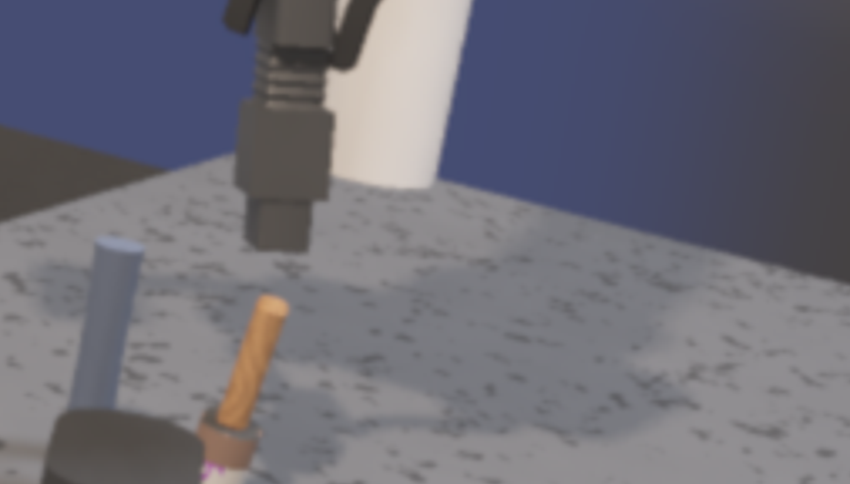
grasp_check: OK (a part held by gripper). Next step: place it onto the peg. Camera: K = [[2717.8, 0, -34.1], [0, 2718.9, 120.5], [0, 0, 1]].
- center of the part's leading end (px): (275, 246)
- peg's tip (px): (273, 303)
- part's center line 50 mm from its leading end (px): (292, 47)
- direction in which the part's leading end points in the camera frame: [-0.07, 0.99, 0.11]
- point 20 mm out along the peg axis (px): (299, 229)
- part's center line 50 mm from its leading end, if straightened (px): (340, 59)
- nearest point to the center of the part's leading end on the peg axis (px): (290, 256)
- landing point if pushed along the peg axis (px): (259, 293)
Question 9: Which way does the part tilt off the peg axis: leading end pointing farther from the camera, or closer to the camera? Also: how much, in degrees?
closer, 4°
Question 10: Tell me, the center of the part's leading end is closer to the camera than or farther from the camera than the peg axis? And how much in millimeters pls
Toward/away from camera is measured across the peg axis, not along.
Can't tell exactly from this view: probably between 2.0 mm closer and 13.0 mm farther. A closer look or another angle would help.
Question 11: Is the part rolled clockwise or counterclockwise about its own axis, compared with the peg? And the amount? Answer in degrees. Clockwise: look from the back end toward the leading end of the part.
counterclockwise, 17°
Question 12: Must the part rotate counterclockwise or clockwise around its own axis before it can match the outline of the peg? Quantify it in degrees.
clockwise, 17°
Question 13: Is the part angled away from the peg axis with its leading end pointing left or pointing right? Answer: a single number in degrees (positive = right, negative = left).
+14
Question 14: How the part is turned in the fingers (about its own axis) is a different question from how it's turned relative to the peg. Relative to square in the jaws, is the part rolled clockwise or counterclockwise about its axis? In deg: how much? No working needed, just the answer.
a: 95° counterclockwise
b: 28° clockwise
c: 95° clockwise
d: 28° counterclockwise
d
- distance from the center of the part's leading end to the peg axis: 5.9 mm
